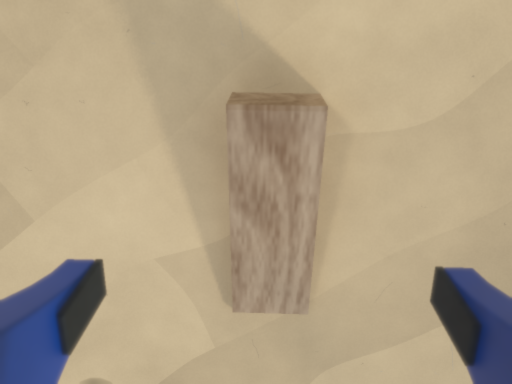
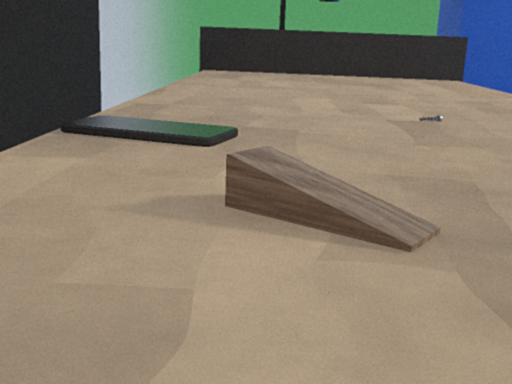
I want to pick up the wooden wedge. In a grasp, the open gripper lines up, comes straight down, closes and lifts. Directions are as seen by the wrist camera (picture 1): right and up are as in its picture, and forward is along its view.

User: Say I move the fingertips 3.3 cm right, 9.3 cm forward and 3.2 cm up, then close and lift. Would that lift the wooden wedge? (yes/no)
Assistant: no

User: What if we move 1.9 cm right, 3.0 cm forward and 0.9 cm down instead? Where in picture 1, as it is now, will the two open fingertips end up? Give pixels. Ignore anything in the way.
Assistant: (205, 288) and (461, 294)

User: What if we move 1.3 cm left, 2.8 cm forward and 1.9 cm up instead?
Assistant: (91, 190) and (348, 194)

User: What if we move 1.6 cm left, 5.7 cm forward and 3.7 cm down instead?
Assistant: (111, 355) and (323, 361)
